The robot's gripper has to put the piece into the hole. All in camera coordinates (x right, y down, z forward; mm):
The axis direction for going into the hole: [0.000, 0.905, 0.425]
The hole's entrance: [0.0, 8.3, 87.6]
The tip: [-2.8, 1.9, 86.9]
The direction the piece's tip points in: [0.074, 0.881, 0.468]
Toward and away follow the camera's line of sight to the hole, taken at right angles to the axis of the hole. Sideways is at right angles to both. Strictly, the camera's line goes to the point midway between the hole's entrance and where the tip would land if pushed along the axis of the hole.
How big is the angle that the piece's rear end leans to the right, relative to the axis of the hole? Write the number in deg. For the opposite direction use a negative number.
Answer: -4
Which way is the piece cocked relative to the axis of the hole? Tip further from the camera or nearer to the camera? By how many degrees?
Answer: 3° further
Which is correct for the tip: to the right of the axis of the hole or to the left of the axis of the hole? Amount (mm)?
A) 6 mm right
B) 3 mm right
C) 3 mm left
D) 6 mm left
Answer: C
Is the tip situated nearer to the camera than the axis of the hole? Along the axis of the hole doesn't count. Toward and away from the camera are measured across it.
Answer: no
